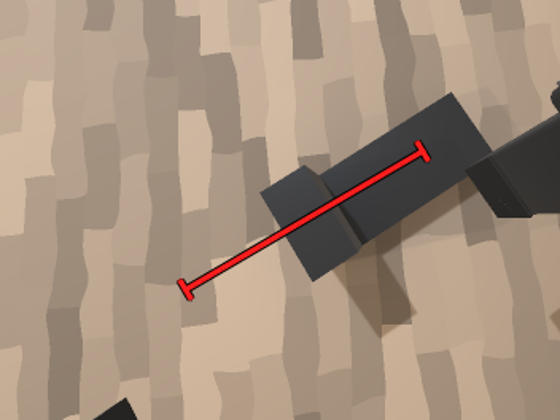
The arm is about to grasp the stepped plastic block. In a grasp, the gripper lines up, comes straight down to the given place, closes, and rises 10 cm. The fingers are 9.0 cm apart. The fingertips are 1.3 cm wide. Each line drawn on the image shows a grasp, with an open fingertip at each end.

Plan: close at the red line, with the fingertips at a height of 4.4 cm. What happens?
It's held firmly, and lifts cleanly.
